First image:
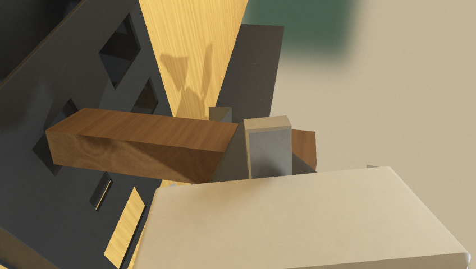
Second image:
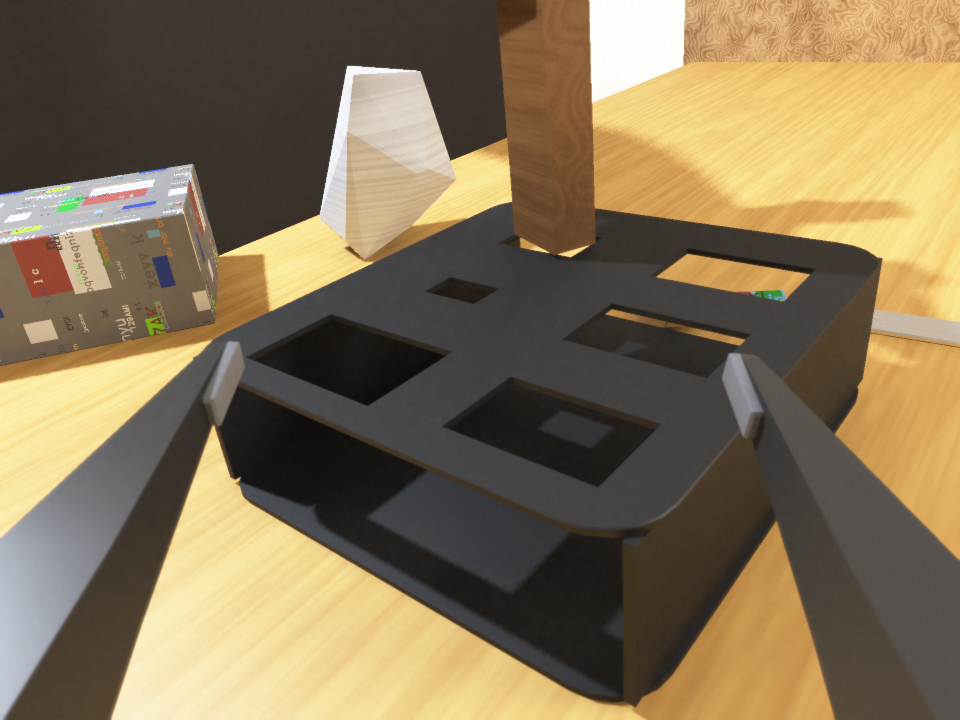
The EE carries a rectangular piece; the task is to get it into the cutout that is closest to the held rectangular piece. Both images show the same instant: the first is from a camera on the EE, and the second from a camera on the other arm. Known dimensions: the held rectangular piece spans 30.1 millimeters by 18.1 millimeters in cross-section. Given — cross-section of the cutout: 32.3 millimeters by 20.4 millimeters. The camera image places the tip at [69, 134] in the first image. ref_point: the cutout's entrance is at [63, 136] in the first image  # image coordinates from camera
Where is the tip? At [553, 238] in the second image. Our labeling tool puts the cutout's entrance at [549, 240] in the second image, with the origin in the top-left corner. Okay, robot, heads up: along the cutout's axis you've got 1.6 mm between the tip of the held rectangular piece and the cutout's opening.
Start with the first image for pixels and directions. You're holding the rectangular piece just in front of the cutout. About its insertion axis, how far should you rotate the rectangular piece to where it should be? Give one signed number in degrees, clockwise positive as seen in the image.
-24°

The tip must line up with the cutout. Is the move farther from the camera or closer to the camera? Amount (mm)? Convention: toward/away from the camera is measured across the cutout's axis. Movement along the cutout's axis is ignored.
2.8 mm closer

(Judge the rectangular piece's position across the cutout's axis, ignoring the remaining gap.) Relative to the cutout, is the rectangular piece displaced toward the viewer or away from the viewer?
Away from the viewer

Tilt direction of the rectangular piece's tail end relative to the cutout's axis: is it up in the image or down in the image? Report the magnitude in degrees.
0°
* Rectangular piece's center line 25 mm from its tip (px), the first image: [114, 139]
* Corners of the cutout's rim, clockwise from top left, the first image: [70, 100], [86, 126], [55, 174], [34, 149]
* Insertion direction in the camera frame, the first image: [-0.98, -0.11, 0.18]
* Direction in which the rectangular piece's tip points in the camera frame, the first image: [-0.98, -0.11, 0.18]
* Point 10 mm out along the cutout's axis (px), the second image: [548, 215]
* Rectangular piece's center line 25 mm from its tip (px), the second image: [550, 175]
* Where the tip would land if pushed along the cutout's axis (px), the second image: [554, 242]
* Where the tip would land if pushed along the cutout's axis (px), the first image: [67, 133]
